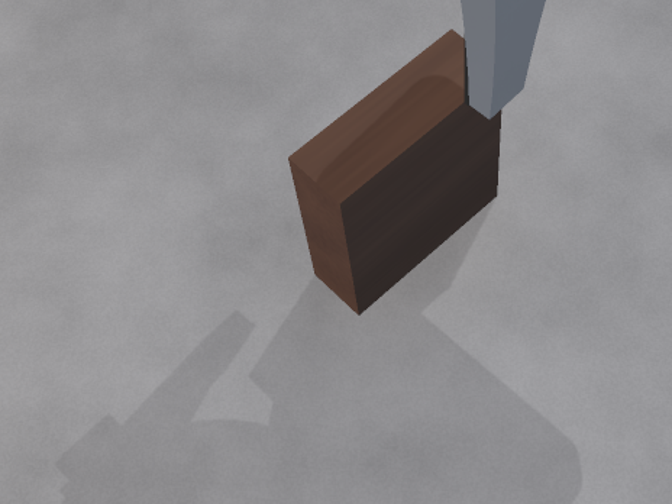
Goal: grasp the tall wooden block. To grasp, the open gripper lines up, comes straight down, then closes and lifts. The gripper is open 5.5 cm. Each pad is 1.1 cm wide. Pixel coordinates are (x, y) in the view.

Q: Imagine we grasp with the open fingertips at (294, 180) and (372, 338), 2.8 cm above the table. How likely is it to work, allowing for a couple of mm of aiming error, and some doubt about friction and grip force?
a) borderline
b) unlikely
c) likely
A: a
